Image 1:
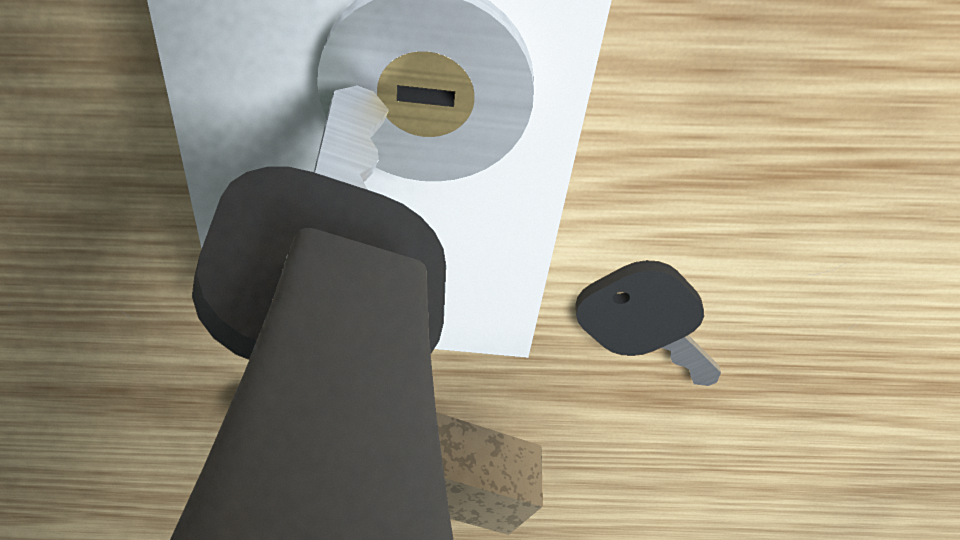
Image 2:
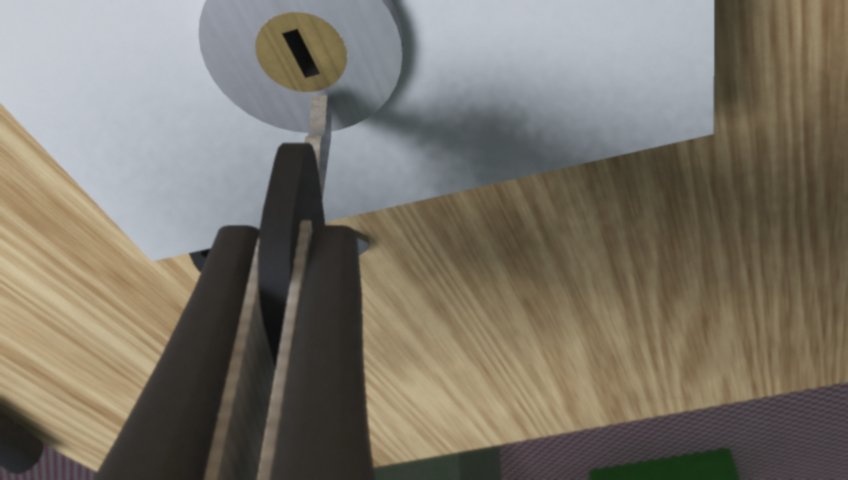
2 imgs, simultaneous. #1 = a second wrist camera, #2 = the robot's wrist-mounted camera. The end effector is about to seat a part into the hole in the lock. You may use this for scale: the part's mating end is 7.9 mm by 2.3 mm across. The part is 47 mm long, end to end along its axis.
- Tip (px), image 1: [362, 95]
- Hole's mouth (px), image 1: [425, 96]
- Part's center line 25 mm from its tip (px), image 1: [339, 214]
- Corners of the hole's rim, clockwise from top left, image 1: [397, 84], [455, 91], [454, 107], [396, 101]
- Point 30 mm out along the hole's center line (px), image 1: [403, 238]
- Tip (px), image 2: [323, 104]
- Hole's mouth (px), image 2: [301, 53]
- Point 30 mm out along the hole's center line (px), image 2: [272, 190]
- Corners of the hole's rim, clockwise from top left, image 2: [281, 33], [297, 28], [320, 73], [305, 78]
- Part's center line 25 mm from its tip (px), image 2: [306, 211]
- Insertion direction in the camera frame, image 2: [0.01, -0.75, 0.66]
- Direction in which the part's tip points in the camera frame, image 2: [0.00, -0.72, 0.69]
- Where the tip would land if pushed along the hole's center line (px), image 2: [324, 99]
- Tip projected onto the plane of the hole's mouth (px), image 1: [364, 89]
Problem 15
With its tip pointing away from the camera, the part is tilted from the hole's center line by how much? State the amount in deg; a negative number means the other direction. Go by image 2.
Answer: 2
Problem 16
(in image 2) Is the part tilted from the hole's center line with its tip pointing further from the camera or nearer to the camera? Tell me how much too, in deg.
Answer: Further, 2°
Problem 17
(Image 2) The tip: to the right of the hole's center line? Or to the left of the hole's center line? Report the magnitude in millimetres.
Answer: Right, 4.8 mm
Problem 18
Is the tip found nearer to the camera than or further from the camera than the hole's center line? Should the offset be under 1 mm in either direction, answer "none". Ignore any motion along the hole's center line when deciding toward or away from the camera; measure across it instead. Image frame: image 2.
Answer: Further
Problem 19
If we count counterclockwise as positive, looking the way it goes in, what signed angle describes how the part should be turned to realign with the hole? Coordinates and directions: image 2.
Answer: 18°
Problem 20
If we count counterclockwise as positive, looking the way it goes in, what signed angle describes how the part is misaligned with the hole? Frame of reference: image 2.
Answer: -18°
